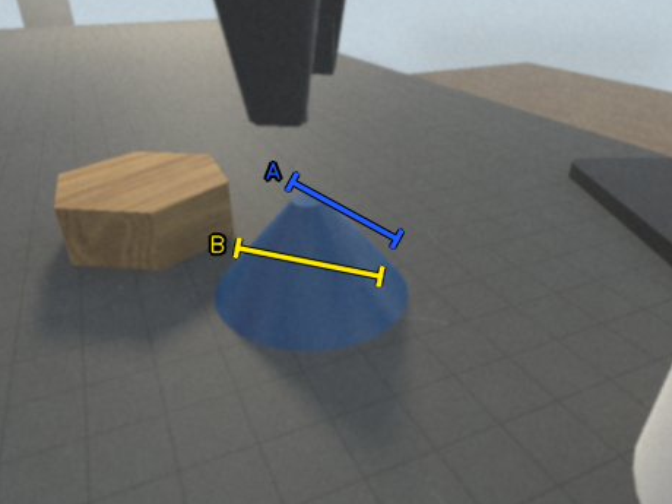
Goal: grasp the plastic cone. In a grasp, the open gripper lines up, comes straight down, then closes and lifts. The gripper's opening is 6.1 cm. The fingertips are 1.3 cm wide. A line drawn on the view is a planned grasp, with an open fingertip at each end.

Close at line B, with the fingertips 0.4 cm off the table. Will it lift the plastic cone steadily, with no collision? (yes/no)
no
